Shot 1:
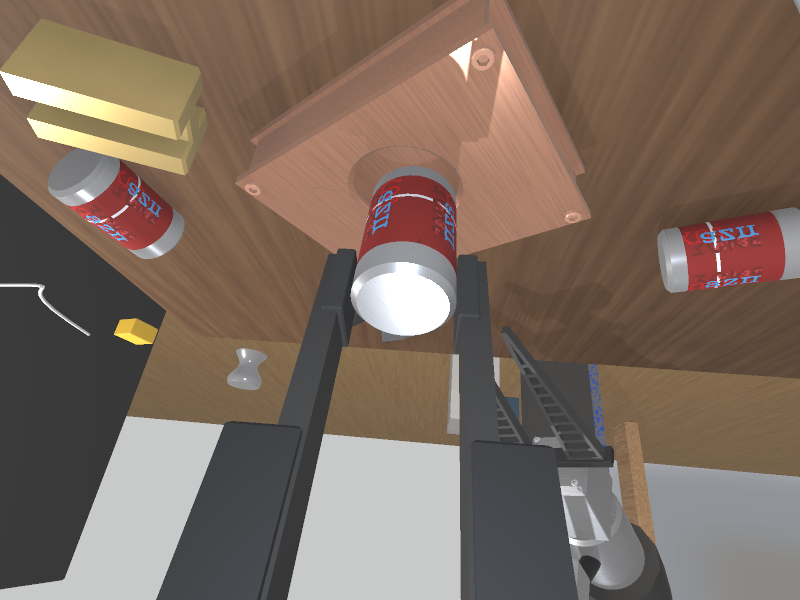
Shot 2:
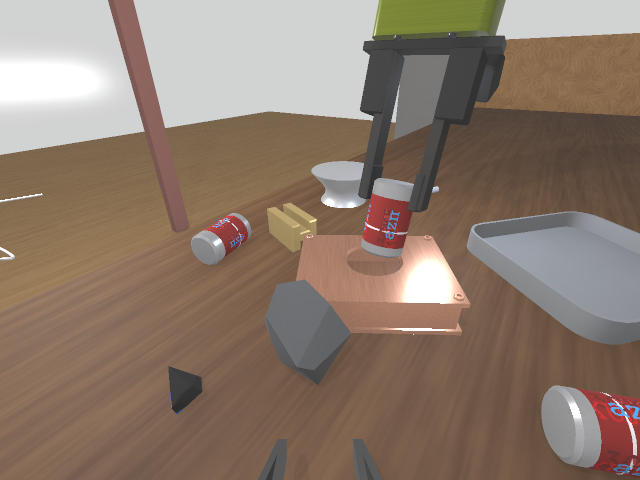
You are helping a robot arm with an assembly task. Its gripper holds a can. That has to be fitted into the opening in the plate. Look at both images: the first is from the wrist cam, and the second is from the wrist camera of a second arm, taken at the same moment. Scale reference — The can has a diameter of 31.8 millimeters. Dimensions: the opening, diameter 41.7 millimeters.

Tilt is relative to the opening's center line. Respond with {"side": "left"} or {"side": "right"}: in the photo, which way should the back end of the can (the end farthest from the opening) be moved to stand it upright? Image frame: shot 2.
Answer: {"side": "left"}
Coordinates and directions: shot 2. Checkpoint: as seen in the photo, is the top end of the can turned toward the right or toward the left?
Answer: right
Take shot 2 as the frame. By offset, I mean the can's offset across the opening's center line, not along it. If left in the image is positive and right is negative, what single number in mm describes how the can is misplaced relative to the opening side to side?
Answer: -5.0 mm
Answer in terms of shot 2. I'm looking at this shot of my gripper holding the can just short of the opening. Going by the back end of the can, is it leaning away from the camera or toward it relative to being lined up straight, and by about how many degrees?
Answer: Away from the camera, 14°
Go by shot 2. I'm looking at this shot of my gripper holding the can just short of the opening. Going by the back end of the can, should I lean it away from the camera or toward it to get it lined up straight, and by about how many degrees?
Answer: Toward the camera, 14°
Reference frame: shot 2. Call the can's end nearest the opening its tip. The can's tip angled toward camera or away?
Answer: toward
